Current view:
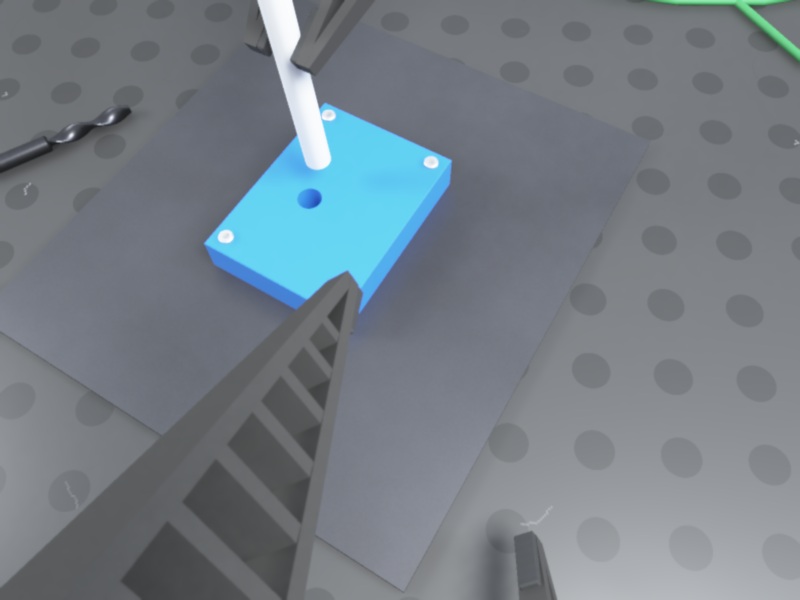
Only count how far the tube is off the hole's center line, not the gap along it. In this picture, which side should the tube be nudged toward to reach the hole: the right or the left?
It should be nudged toward the left.
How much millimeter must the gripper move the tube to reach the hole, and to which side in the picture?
6 mm to the left
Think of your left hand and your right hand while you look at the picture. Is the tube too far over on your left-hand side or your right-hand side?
It's too far over on the right-hand side.
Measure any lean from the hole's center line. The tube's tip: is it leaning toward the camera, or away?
toward
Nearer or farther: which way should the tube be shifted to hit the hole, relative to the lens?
Nearer
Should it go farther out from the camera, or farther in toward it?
Farther in toward the camera, 6 mm.
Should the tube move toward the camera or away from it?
toward
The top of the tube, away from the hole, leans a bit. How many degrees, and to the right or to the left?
3° to the left
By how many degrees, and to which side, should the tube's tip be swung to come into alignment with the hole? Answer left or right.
3 degrees, left
